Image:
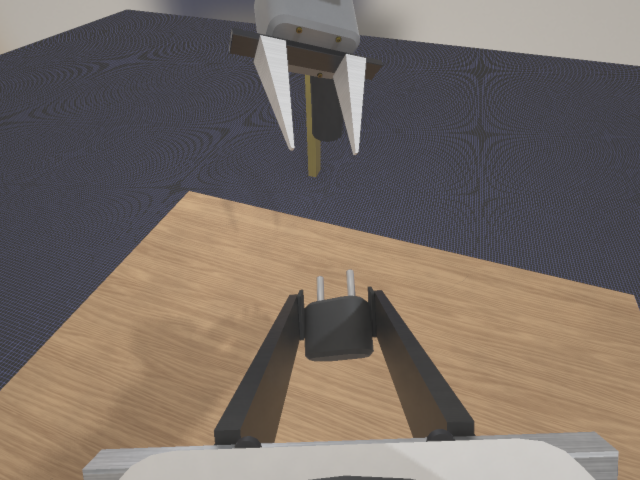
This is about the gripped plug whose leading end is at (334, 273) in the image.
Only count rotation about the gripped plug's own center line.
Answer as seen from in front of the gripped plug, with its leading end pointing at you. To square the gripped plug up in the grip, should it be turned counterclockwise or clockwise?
counterclockwise
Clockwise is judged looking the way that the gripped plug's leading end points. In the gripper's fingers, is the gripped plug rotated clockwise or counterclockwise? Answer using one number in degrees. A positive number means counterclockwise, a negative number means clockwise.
24
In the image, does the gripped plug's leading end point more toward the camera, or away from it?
away
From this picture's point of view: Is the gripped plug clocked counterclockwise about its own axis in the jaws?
yes
